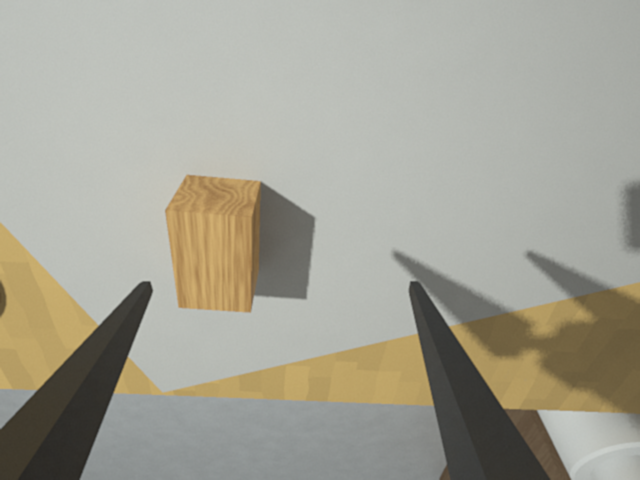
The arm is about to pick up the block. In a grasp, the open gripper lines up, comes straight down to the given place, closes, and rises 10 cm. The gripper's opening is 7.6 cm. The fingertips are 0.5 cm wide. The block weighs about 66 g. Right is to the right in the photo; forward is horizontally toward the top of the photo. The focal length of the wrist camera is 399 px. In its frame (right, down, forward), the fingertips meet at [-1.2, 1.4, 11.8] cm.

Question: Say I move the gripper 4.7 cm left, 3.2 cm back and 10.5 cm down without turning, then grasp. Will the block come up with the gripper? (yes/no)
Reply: yes
